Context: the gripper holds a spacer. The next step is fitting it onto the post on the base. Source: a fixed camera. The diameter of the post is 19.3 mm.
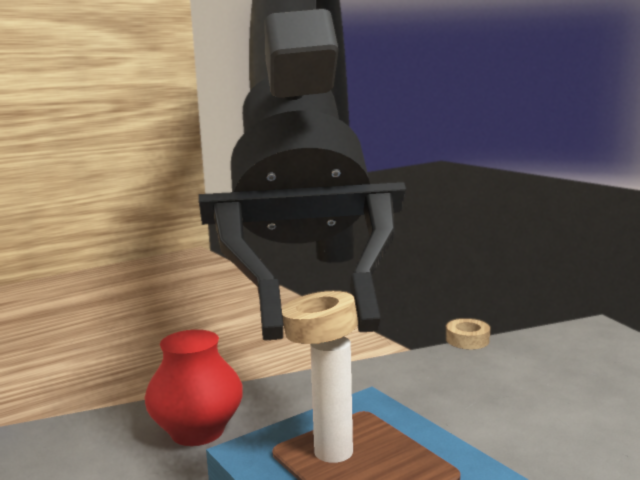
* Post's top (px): [330, 342]
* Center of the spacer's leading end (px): [321, 328]
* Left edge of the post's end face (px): [310, 343]
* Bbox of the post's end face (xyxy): [310, 334, 350, 351]
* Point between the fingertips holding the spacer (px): [321, 329]
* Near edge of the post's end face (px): [330, 351]
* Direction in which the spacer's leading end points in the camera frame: [0.18, 0.95, 0.24]
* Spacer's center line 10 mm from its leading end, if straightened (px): [321, 309]
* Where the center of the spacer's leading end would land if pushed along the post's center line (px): [322, 340]

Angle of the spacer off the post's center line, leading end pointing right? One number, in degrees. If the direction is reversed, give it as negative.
8

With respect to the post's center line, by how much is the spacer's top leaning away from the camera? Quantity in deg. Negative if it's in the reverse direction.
1
